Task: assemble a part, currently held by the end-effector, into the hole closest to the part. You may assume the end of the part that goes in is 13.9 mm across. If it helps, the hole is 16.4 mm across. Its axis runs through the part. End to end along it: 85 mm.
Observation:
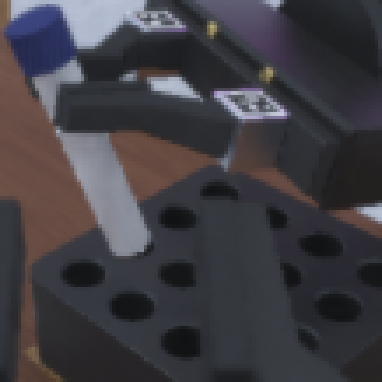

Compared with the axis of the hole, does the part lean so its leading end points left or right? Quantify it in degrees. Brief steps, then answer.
Leading end at (131, 244)
50 mm back along its center line: (78, 124)
If it were straight, that would be at (130, 112)
The difference has a component of 52.2 px left
At about 3.29 px/mm, that's 52.2 / 3.29 = 15.9 mm
Its tail end leans asin(15.9 / 50) = 19° that way, so its leading end points right
Answer: right, 19°
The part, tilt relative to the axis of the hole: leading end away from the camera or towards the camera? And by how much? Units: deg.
away, 3°
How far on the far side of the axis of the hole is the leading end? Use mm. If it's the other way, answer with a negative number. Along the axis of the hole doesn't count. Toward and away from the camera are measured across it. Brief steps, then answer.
Leading end at (131, 244), hole at (132, 304)
Gap along the axis ≈ 25.6 mm
Pushed straight in, it lands at (131, 301)
Its miss has a component of 3.1 px away from the camera
Scale that way ≈ 1.81 px/mm
Offset = 3.1 / 1.81 = 1.7 mm
Answer: 1.7
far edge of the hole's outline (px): (132, 289)
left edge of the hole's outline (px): (109, 304)
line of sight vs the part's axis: 53°
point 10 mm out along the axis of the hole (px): (132, 282)
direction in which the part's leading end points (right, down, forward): [0.34, 0.71, 0.62]
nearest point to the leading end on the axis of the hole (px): (132, 247)
